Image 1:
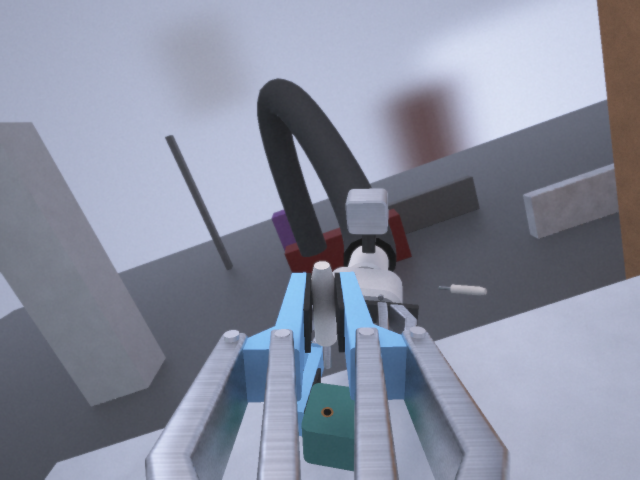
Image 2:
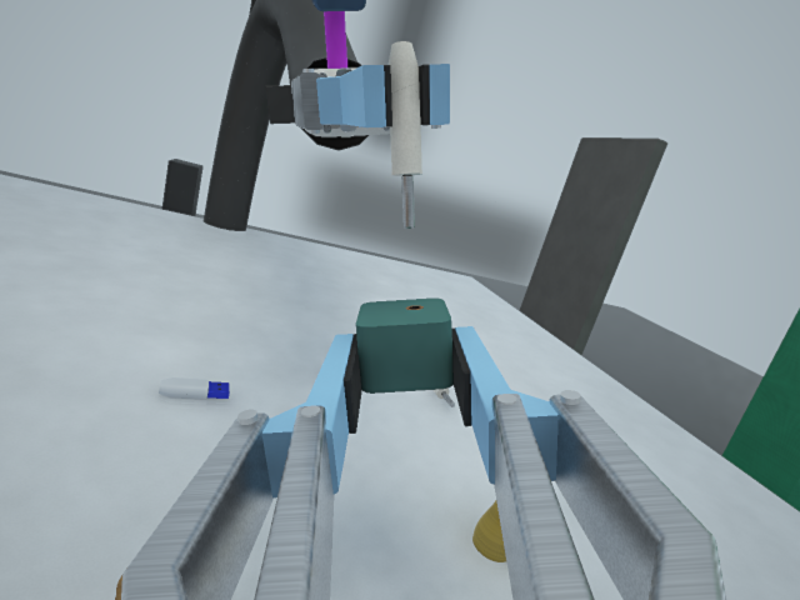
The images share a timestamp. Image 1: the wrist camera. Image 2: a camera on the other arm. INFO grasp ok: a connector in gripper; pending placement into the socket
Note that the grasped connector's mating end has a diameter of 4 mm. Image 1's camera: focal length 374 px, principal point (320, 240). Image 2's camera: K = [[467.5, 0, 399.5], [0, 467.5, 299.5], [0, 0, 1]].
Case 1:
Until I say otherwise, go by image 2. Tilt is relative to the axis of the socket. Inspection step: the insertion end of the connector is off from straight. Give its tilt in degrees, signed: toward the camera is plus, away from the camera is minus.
4°
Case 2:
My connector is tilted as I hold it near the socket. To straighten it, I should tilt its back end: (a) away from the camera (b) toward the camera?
b
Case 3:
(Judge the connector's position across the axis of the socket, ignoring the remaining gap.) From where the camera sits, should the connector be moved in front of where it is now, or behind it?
behind
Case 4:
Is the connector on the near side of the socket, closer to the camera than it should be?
Yes
